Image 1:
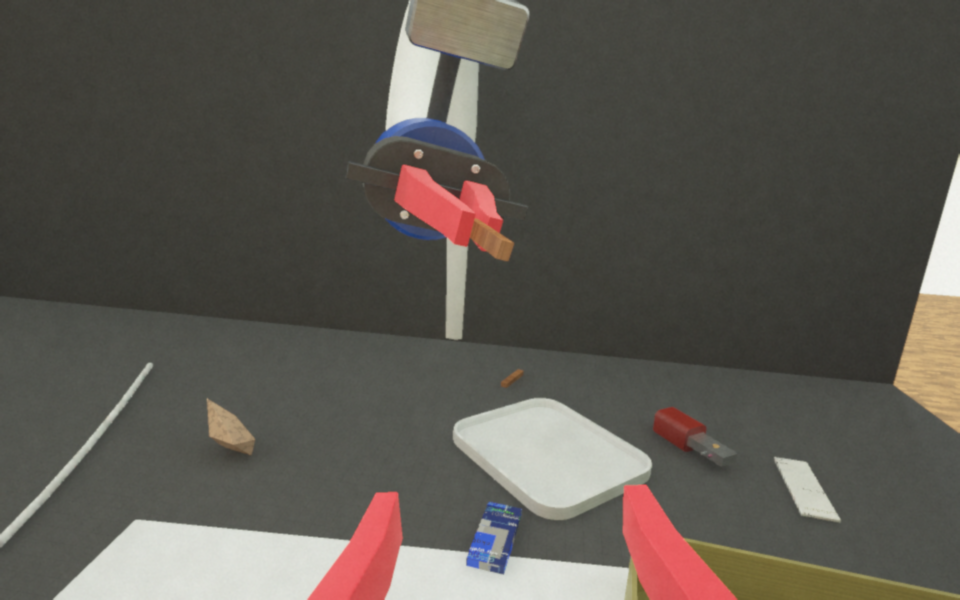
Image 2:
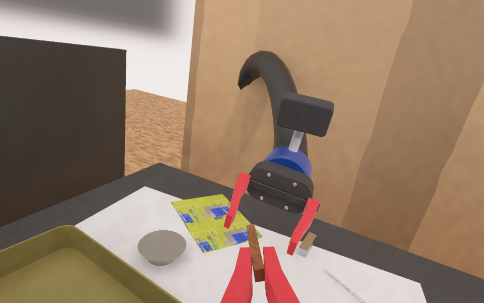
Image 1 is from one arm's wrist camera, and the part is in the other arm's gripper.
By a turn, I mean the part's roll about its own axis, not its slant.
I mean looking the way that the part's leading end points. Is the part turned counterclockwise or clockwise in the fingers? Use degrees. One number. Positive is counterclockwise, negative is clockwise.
3
